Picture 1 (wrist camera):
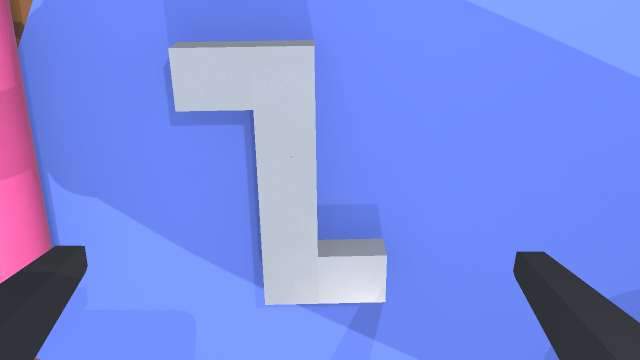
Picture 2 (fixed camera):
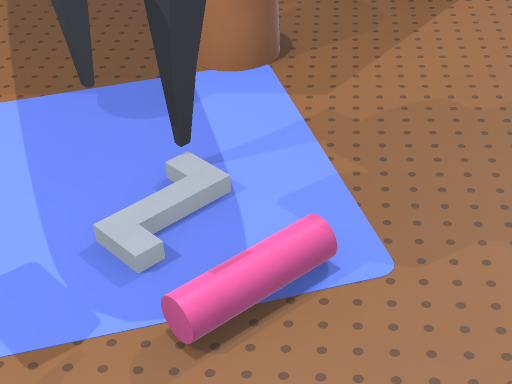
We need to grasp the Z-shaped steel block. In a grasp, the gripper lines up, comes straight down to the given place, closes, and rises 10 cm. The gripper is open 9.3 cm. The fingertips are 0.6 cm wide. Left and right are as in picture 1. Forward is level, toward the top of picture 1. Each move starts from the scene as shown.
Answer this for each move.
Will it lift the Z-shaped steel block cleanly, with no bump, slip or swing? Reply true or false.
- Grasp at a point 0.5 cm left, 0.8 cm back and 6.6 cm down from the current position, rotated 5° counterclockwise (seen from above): true
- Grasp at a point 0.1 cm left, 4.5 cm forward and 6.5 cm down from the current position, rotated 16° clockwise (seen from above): false
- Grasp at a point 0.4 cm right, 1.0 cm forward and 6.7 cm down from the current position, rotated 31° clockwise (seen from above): false
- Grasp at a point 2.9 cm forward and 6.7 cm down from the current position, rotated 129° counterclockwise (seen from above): false
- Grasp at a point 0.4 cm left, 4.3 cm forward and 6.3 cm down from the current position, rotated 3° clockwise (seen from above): false
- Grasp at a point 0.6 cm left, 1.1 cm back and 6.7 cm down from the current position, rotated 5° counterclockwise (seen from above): true
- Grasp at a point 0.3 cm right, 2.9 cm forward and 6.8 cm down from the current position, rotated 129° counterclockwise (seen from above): false
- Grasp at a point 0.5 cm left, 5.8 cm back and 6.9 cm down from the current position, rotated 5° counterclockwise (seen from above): false
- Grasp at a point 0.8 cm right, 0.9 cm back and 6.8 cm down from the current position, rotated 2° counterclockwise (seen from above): true
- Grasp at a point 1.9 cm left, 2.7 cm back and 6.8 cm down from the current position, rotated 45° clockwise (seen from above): false
